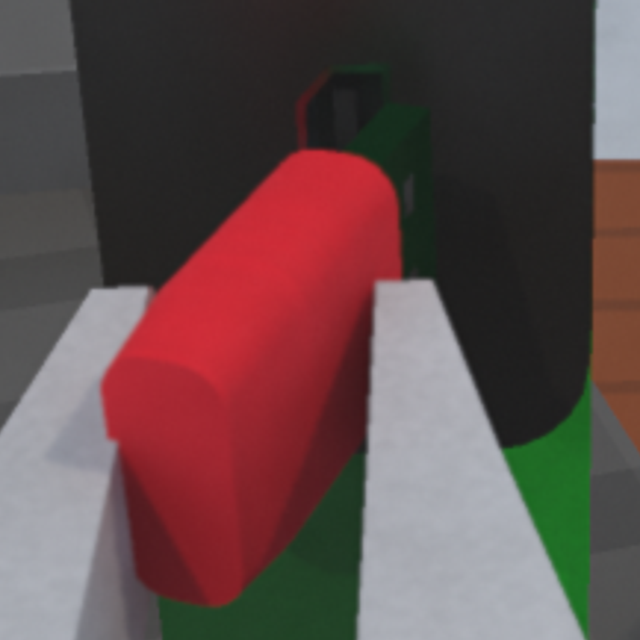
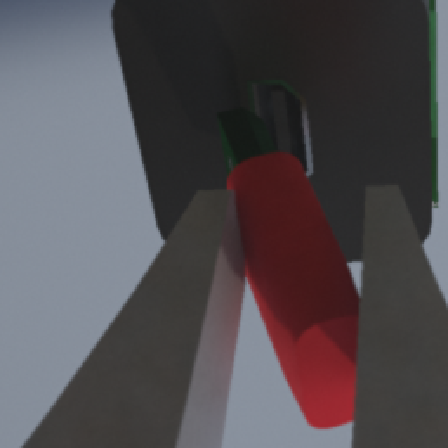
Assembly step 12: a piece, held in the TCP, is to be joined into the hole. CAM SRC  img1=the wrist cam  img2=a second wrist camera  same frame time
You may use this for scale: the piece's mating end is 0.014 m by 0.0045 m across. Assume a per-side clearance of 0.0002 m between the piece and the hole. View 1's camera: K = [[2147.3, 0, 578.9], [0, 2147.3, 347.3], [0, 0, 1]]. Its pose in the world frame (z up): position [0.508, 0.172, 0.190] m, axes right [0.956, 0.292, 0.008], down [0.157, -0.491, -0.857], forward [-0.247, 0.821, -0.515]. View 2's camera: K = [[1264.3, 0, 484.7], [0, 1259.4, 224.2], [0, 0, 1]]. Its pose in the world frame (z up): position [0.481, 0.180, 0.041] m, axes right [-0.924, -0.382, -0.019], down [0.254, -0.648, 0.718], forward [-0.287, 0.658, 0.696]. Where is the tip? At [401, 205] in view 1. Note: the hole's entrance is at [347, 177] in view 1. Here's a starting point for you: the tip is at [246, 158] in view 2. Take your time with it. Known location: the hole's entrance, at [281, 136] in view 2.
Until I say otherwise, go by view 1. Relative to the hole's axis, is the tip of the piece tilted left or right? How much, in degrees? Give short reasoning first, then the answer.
Tip at [401, 205]
30 mm back along its center line: [185, 470]
If it were straight, that would be at [388, 483]
The difference has a component of 204.3 px left
At about 20.24 px/mm, that's 204.3 / 20.24 = 10.1 mm
Its rear end leans asin(10.1 / 30) = 20° that way, so its tip points right
So: 20 deg right

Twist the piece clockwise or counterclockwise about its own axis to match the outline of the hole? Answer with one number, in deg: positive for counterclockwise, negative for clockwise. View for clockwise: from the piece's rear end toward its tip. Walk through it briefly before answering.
Across its tip, its midline runs from [367, 201] to [435, 210]
Matched to the hole, that would run from [367, 200] to [435, 211]
So it's rolled about 1° counterclockwise
So: -1

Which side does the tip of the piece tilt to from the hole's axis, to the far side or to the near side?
Near side

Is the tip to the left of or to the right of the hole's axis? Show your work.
Tip at [401, 205], hole at [347, 177]
Gap along the axis ≈ 3.7 mm
Pushed straight in, it lands at [402, 178]
Its miss has a component of 54.8 px right
Scale that way ≈ 15.97 px/mm
Offset = 54.8 / 15.97 = 3.4 mm
So: Right
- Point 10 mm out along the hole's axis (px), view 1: [340, 253]
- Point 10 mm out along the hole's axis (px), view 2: [275, 199]
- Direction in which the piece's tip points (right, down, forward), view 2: [-0.38, -0.64, 0.66]
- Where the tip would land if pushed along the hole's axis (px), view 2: [249, 135]

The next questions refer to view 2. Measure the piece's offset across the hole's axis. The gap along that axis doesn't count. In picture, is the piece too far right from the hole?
No

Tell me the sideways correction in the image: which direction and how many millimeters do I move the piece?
Right, 3.4 mm
